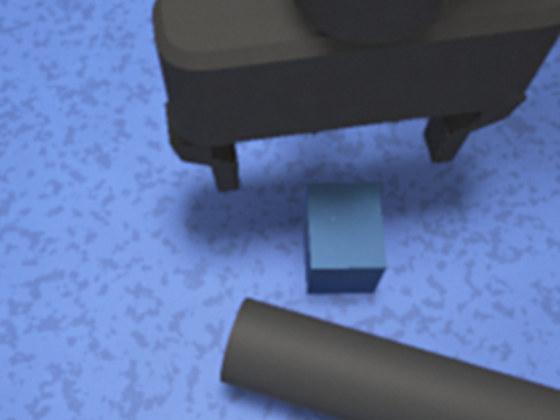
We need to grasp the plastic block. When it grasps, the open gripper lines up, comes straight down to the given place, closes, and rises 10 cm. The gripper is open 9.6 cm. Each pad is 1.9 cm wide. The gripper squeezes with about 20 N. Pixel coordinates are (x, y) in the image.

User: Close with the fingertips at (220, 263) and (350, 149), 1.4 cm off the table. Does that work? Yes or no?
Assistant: No
